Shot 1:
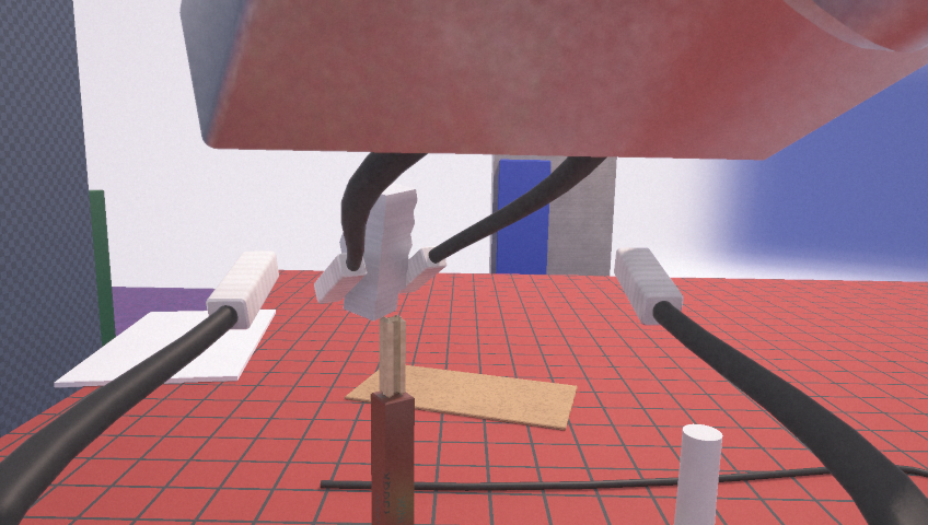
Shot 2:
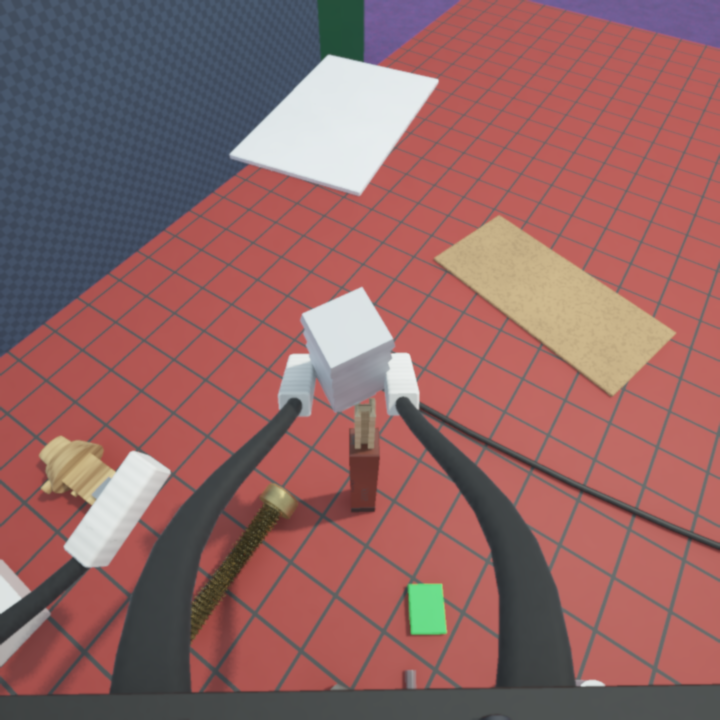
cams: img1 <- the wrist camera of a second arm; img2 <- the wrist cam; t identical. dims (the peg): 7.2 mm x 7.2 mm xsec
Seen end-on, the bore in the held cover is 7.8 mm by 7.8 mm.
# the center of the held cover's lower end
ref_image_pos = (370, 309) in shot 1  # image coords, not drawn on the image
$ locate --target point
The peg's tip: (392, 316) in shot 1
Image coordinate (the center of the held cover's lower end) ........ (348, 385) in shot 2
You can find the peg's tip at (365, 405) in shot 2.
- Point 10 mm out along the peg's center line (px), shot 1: (392, 290)
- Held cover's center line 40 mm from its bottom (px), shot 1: (380, 205)
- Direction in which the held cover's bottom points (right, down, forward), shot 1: [-0.13, 0.94, 0.32]
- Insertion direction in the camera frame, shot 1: [-0.02, 0.99, 0.16]
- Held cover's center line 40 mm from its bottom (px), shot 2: (347, 337)
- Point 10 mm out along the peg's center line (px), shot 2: (365, 391)
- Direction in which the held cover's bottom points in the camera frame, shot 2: [-0.01, 0.37, 0.93]
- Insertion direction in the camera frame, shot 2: [0.00, 0.55, 0.84]
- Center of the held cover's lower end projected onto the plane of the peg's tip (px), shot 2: (348, 388)
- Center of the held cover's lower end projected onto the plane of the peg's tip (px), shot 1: (370, 314)

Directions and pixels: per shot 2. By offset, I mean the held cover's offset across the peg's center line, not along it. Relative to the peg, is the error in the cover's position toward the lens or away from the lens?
Away from the lens

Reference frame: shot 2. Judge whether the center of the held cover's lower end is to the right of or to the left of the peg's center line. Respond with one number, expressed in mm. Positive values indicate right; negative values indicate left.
-5.6

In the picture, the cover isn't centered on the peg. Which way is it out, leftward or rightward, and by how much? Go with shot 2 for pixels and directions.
Leftward, 5.6 mm

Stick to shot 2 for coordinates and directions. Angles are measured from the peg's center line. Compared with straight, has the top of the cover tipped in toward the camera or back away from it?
It has tipped 11 degrees in toward the camera.

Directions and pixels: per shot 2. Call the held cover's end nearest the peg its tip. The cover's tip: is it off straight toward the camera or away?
Away, by 11°.

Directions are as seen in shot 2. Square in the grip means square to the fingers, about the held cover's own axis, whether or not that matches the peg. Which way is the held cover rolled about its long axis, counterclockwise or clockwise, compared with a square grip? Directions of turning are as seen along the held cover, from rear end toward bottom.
Counterclockwise

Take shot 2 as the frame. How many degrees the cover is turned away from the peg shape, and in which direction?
27° counterclockwise
